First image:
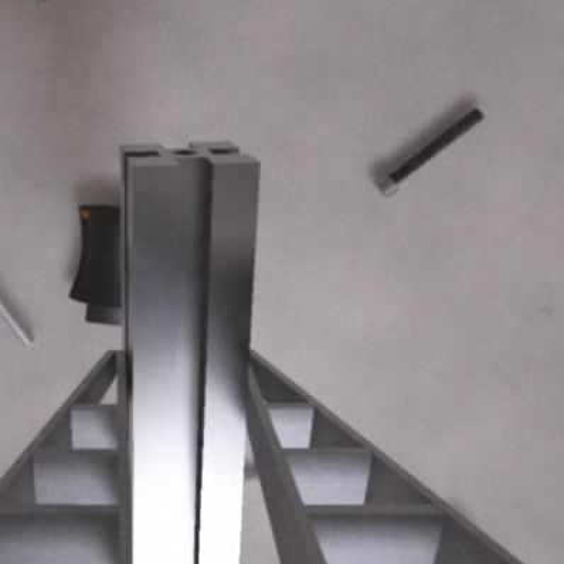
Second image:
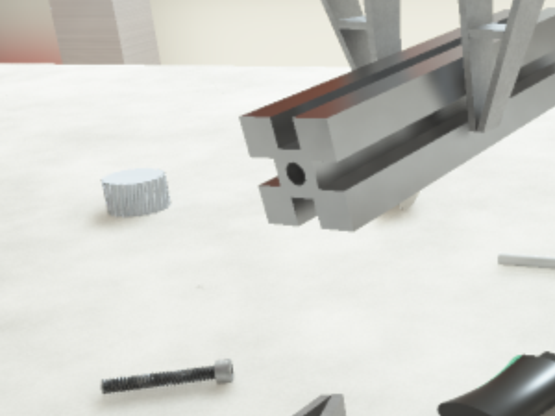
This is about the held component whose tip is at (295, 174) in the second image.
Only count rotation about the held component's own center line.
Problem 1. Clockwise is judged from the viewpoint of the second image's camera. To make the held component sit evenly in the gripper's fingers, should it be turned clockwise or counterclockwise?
Clockwise
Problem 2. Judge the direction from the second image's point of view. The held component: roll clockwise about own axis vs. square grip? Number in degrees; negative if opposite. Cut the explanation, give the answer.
-5
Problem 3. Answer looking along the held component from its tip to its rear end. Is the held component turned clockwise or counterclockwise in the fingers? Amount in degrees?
Counterclockwise, 5°
